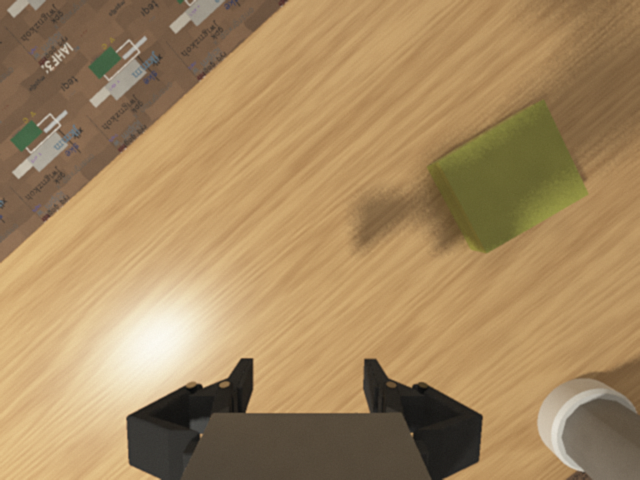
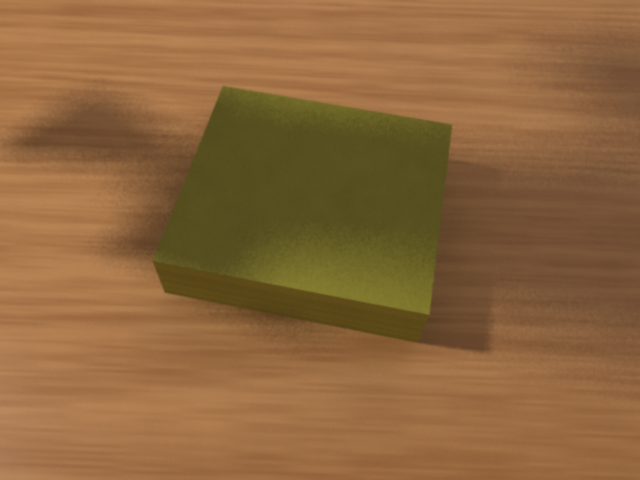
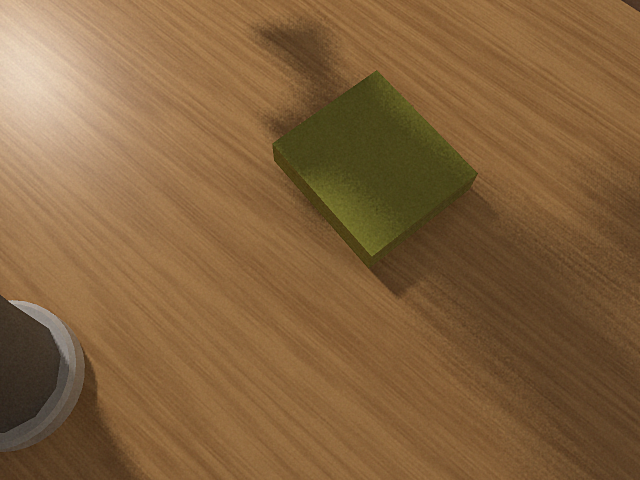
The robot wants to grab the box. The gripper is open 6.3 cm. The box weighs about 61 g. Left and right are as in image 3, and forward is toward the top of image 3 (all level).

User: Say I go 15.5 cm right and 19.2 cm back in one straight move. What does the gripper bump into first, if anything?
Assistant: Nothing
